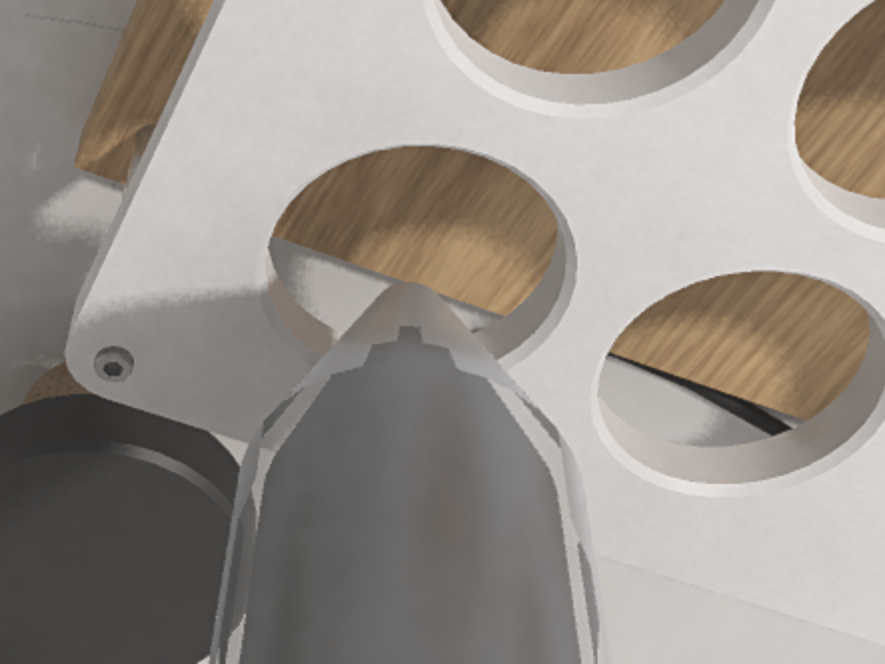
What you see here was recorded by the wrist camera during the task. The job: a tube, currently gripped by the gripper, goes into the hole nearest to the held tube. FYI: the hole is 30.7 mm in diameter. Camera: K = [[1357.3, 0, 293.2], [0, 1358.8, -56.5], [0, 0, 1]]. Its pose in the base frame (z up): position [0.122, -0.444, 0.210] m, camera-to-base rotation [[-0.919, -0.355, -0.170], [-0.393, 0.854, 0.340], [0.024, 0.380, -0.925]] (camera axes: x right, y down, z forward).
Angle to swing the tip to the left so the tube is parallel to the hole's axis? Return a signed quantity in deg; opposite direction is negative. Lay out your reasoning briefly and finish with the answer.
Tip at (409, 312)
30 mm back along its center line: (409, 546)
If it were straight, that would be at (433, 575)
The difference has a component of 21.2 px to the left
At about 12.66 px/mm, that's 21.2 / 12.66 = 1.7 mm
Its tail end leans asin(1.7 / 30) = 3° that way, so its tip points to the right
Final answer: 3
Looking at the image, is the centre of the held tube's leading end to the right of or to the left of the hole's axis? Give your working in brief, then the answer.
Tip at (409, 312), hole at (416, 275)
Gap along the axis ≈ 4.1 mm
Pushed straight in, it lands at (406, 283)
Its miss has a component of 10.1 px to the left
Scale that way ≈ 9.85 px/mm
Offset = 10.1 / 9.85 = 1.0 mm
Final answer: Left
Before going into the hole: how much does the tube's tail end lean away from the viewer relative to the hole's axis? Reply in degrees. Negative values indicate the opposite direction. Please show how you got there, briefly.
If it were straight, the tube would be seen about 42° from end-on
It's seen about 36° from end-on
Its tail end leans 42 - 36 = 6° toward the viewer, so its tip points away from the viewer
Final answer: -6
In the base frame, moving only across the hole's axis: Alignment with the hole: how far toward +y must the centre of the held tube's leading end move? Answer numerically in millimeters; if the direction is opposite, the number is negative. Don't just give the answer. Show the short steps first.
Move to the right ≈ 1.0 mm, along [-0.87, -0.49, 0.04]
Move away from the viewer ≈ -1.0 mm, along [-0.50, 0.86, -0.08]
y: 1.0 × -0.49 + -1.0 × 0.86 = -1.4 mm
Final answer: -1.4
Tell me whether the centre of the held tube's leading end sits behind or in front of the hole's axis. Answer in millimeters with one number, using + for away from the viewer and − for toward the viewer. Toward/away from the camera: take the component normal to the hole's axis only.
1.0
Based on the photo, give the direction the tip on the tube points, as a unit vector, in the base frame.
[-0.10, -0.03, -0.99]
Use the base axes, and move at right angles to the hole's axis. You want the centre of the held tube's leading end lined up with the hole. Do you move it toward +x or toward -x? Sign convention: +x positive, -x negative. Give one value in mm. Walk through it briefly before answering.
Move to the right ≈ 1.0 mm, along [-0.87, -0.49, 0.04]
Move away from the viewer ≈ -1.0 mm, along [-0.50, 0.86, -0.08]
x: 1.0 × -0.87 + -1.0 × -0.5 = -0.4 mm
Final answer: -0.4
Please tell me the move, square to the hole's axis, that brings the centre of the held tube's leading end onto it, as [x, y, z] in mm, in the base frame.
[-0.4, -1.4, 0.1]
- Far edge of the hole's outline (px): (426, 386)
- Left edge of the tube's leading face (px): (373, 313)
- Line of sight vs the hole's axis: 41°
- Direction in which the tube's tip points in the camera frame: [0.08, -0.36, 0.93]
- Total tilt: 7°
